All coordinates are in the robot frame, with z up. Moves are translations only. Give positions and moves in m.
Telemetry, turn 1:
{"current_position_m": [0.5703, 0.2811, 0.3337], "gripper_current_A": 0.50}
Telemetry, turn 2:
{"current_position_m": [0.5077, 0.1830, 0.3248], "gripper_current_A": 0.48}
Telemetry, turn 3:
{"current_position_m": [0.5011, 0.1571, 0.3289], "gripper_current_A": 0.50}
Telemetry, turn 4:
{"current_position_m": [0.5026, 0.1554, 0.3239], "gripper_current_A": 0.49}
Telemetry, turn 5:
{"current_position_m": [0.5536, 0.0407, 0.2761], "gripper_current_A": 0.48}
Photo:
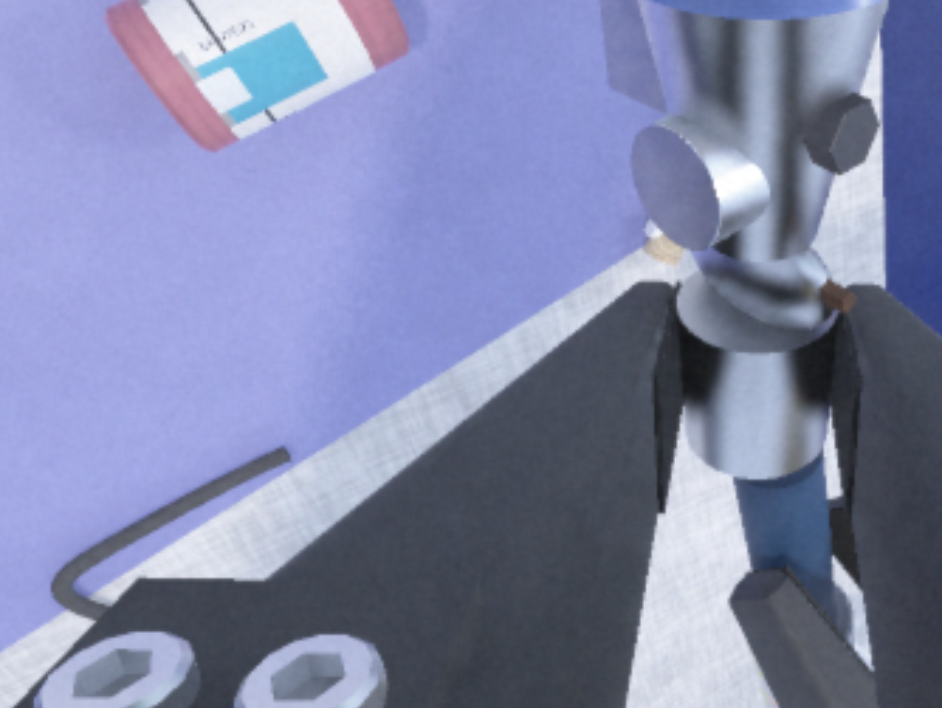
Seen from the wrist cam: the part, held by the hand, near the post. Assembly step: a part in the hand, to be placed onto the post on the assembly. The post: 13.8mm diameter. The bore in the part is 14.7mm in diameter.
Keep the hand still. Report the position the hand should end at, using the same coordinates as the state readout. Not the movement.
[0.5536, 0.0407, 0.2761]
